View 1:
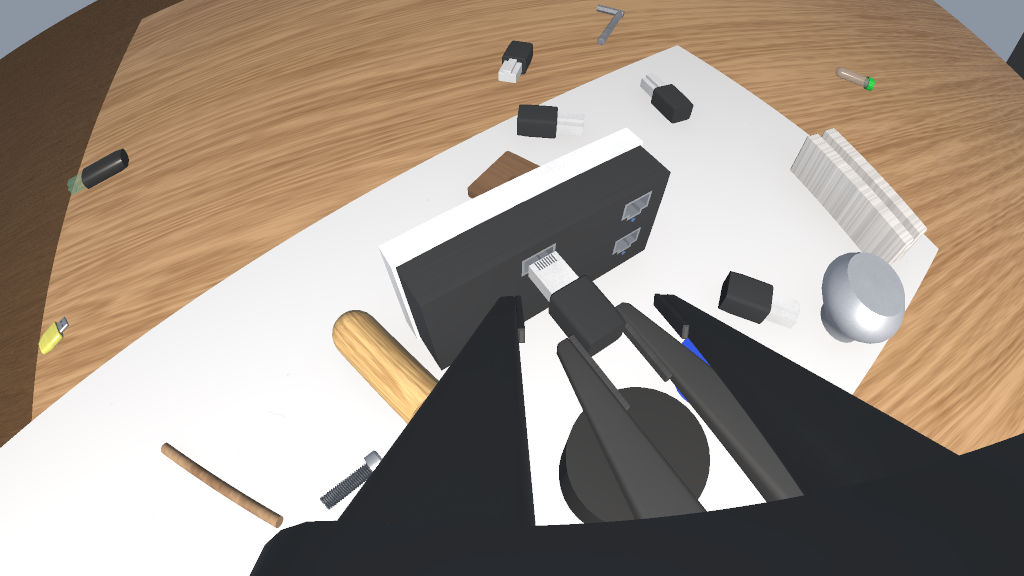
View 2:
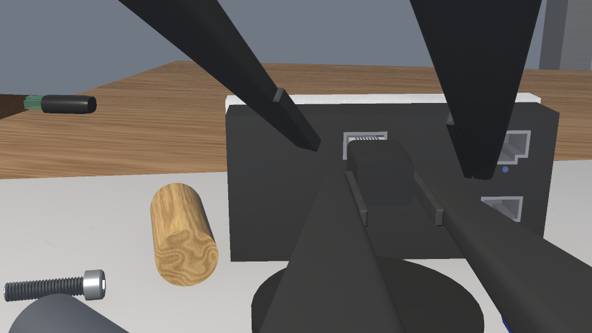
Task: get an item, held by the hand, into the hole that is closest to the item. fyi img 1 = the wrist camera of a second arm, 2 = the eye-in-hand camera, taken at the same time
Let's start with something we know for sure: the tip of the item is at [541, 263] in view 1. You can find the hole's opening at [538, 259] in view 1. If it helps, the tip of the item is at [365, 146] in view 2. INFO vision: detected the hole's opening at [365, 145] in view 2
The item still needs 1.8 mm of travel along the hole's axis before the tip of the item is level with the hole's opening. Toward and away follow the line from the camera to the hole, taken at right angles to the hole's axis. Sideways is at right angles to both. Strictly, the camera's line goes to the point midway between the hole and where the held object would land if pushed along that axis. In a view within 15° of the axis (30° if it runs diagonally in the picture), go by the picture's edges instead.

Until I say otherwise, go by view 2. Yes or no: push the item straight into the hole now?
Yes. It's lined up and straight, so slide it straight in.
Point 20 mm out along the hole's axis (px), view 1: [572, 300]
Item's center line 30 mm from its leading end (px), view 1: [593, 325]
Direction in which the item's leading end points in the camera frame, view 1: [-0.55, -0.71, 0.44]
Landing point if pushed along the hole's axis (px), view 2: [365, 145]
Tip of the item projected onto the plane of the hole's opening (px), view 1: [538, 259]
